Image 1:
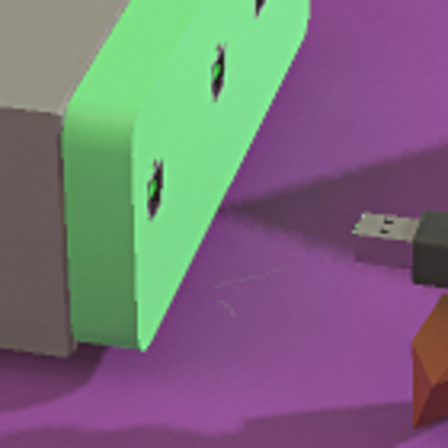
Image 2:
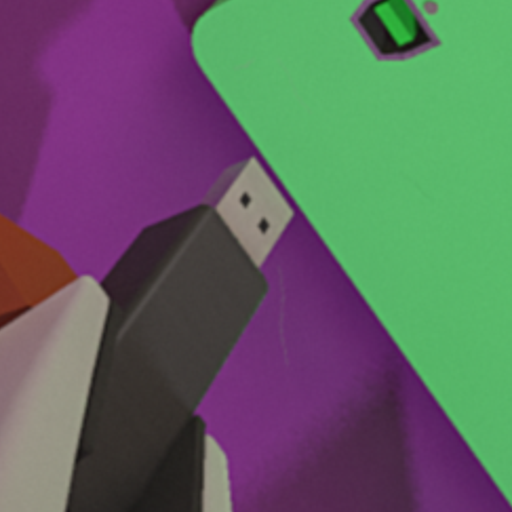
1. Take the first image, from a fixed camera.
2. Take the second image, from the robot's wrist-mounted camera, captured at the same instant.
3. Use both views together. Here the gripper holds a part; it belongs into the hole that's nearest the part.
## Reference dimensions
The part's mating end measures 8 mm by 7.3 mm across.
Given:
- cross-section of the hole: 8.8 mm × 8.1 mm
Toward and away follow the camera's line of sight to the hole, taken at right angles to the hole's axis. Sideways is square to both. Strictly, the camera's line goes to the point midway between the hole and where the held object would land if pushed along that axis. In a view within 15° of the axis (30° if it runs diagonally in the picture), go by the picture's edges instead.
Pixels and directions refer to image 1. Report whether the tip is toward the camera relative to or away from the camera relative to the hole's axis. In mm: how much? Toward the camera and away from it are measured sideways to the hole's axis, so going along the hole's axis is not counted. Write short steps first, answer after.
Image 1: tip at (357, 238), hole at (155, 192)
Image 2: tip at (250, 193), hole at (391, 26)
Let g be the gap along the axis, d the offset away from image 1's camera, and s the offset downward in image 1
s ≈ 3.9 mm
In image 1 it looks 40.5 mm out along the axis: 0.97 g + 0.25 d = 40.5
In image 2 it looks 24.7 mm out along the axis: 0.54 g + 0.73 d + 0.43 s = 24.7
Solving: g = 41.5 mm, d = 0.8 mm
Answer: away, 0.8 mm
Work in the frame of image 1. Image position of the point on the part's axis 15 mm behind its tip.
(433, 248)
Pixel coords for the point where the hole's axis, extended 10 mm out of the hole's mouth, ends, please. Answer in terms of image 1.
(203, 198)
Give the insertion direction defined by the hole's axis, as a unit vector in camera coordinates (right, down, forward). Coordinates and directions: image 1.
[-0.95, -0.14, 0.29]
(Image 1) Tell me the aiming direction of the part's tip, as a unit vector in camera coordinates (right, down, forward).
[-0.95, -0.14, 0.29]
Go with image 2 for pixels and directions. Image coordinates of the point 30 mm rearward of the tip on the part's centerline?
(124, 373)
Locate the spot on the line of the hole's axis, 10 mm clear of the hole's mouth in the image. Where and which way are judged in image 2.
(369, 59)
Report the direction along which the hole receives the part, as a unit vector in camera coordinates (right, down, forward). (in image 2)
[0.43, -0.42, 0.80]
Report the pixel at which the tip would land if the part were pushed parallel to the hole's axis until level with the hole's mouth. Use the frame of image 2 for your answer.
(365, 29)
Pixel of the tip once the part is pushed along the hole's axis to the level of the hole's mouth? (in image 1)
(153, 212)
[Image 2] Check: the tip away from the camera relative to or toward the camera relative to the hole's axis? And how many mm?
away, 3.0 mm
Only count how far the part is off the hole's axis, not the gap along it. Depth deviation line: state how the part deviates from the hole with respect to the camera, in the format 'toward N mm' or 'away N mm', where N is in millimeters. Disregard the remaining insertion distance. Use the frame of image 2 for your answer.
away 3.0 mm
